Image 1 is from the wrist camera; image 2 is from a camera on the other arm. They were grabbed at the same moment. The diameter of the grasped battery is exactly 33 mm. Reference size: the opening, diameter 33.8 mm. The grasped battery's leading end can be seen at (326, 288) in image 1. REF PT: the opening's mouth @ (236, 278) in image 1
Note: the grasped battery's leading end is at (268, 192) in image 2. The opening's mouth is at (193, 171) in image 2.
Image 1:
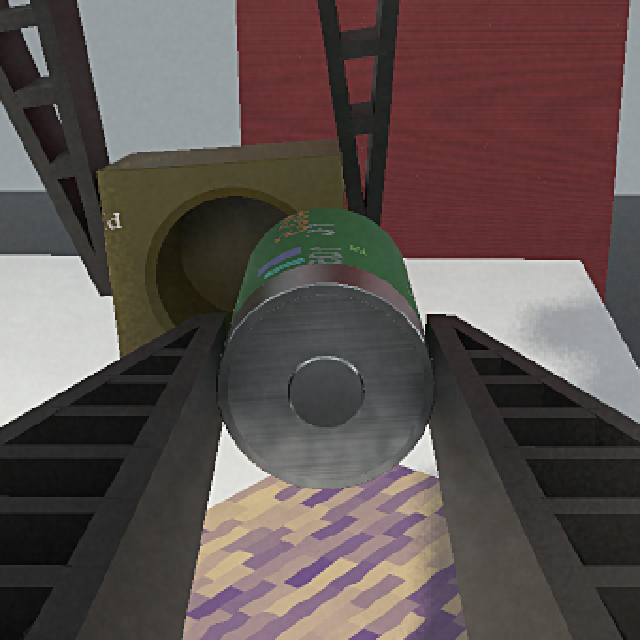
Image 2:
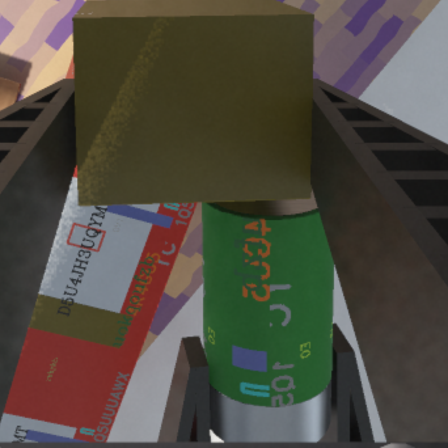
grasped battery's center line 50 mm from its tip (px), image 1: (326, 367)
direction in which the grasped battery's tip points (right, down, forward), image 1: [-0.01, -0.30, 0.95]
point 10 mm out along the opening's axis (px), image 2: (193, 211)
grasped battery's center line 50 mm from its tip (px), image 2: (267, 375)
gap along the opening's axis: 6.5 mm
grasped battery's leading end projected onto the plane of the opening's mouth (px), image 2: (268, 166)
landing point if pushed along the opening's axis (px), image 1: (327, 281)
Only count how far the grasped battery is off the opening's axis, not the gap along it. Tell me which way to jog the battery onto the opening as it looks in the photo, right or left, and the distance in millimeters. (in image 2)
Left, 18.3 millimeters
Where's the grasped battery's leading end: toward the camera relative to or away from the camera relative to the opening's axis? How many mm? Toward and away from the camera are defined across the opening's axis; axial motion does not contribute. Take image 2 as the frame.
away, 4.2 mm
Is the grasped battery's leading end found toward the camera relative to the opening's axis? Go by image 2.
no
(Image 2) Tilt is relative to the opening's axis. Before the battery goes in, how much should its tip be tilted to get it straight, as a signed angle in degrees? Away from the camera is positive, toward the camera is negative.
+2.7°
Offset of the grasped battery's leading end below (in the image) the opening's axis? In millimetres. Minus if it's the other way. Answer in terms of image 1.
+0.6
